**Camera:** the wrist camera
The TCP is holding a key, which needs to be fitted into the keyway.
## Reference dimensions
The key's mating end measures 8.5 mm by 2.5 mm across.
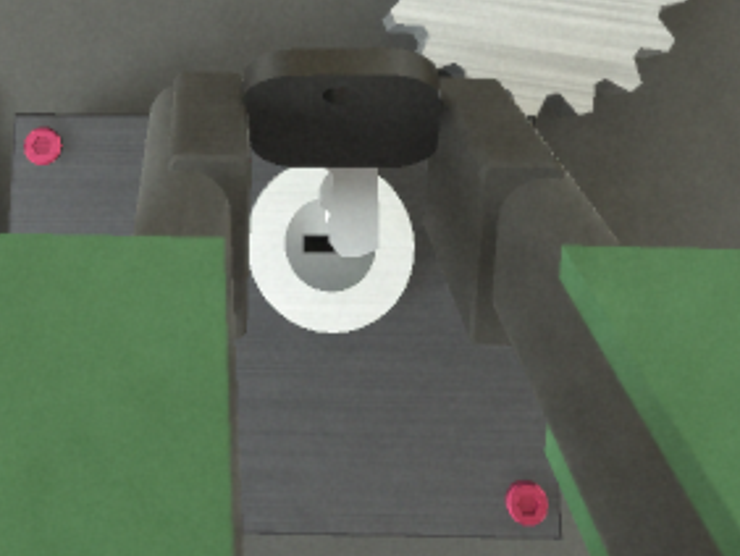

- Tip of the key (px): (349, 248)
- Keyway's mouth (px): (330, 244)
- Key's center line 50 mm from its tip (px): (339, 72)
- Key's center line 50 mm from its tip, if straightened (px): (392, 282)
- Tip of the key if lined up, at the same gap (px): (336, 249)
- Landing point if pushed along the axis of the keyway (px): (342, 243)
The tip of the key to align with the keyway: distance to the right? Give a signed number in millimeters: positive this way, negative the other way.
-1.9
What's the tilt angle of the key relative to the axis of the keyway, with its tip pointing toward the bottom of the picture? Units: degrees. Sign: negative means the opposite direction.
26
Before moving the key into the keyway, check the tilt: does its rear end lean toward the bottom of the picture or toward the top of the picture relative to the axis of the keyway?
Up
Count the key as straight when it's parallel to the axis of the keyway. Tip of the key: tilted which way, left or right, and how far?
5° to the right
